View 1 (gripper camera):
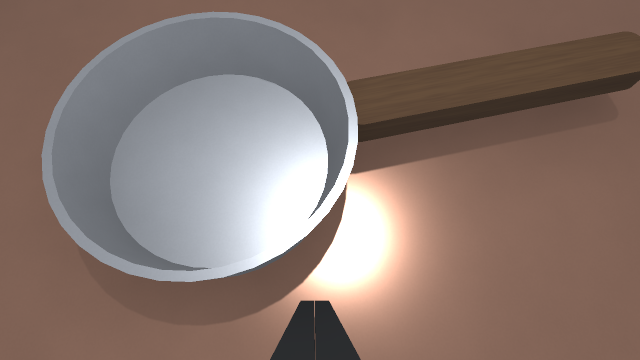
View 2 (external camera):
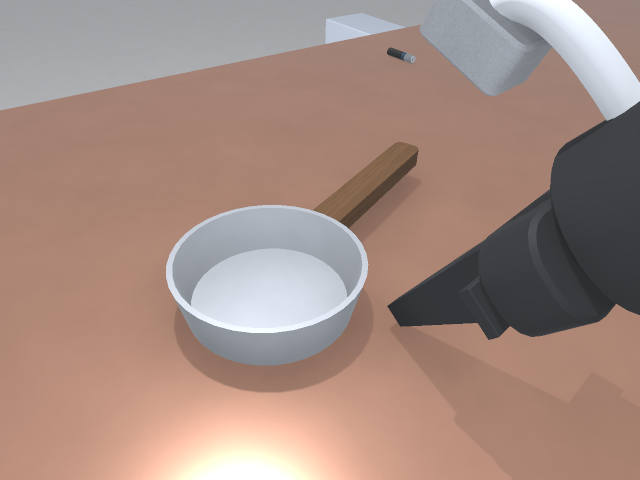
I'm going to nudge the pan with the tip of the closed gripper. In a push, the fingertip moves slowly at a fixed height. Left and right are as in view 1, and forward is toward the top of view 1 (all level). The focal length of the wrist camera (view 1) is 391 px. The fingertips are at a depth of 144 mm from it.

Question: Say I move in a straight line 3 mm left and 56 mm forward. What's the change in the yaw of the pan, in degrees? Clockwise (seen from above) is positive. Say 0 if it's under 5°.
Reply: -16
